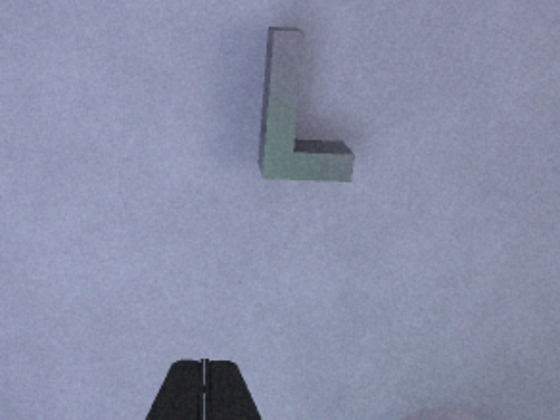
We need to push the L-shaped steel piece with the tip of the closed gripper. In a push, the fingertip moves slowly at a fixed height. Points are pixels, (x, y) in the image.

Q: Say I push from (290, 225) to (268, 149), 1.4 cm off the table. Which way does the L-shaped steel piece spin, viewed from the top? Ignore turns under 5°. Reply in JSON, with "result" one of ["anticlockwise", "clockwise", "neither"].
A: {"result": "clockwise"}
